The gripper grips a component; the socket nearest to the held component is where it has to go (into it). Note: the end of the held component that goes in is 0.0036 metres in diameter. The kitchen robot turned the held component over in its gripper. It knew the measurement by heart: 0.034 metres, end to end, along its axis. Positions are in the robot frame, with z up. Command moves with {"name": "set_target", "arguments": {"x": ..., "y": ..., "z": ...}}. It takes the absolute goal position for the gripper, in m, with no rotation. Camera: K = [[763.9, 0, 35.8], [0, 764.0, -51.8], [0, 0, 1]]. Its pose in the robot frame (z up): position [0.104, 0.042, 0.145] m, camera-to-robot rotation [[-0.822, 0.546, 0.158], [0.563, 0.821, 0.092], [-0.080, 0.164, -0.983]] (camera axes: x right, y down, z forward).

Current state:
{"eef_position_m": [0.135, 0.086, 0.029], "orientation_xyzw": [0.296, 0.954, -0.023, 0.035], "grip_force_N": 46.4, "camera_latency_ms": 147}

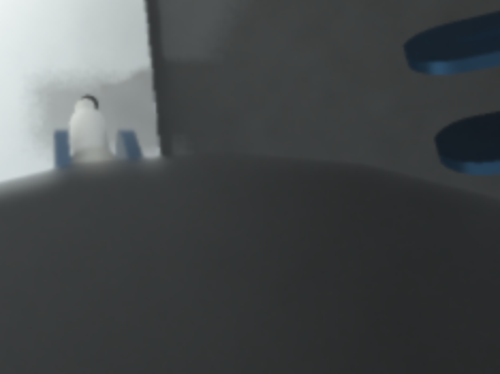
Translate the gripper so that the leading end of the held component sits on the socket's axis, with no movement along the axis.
{"name": "set_target", "arguments": {"x": 0.136, "y": 0.089, "z": 0.029}}
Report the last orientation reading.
[0.296, 0.954, -0.023, 0.035]
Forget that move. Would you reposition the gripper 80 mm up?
{"name": "set_target", "arguments": {"x": 0.135, "y": 0.086, "z": 0.109}}
